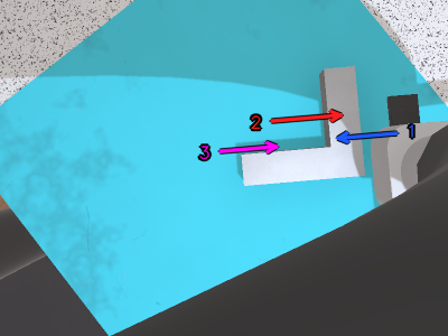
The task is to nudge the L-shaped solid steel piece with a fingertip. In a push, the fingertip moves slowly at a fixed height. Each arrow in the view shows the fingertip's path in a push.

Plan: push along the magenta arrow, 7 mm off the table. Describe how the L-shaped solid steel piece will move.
It slides along with almost no turn.
